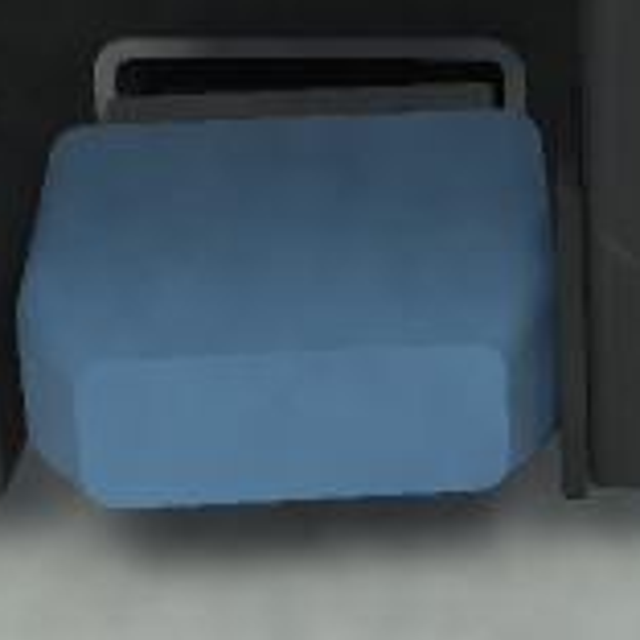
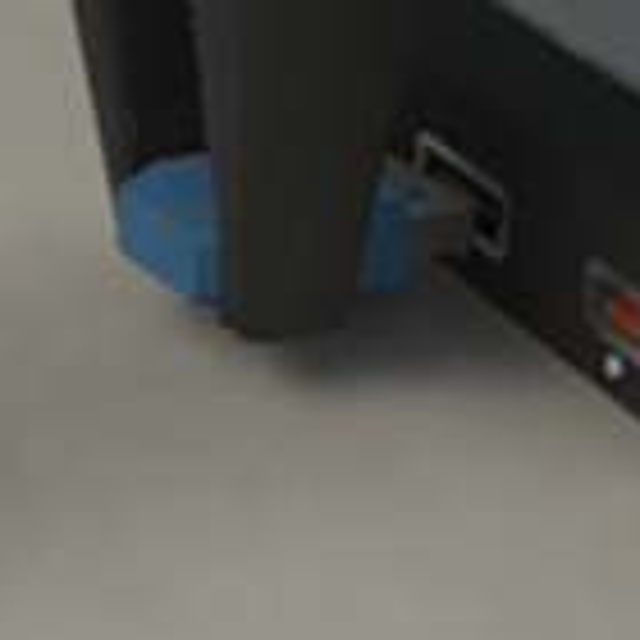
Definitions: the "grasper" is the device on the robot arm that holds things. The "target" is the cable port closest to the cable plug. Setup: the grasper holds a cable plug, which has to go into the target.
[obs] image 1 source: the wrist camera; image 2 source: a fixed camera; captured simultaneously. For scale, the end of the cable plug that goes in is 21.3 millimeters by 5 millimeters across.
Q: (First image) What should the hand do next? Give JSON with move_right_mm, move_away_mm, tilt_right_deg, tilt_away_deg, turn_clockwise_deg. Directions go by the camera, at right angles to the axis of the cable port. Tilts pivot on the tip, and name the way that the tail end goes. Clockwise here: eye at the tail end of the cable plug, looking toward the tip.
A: {"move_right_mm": 0.1, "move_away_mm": 0.2, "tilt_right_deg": -6, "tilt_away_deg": 2, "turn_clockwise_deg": 0}
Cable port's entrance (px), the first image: [310, 105]
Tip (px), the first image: [302, 130]
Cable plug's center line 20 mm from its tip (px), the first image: [297, 290]
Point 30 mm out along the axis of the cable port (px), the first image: [238, 355]
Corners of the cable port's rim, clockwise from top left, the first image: [112, 58], [503, 58], [506, 152], [121, 152]
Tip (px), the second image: [428, 197]
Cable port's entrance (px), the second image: [461, 195]
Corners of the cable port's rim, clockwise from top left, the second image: [422, 141], [503, 200], [501, 251], [421, 191]
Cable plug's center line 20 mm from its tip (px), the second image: [268, 224]
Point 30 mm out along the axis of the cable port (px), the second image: [208, 228]
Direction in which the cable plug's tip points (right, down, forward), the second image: [0.91, -0.23, 0.35]
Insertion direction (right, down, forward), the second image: [0.95, -0.18, 0.26]
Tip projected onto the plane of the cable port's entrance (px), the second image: [461, 193]
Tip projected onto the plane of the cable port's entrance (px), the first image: [310, 102]
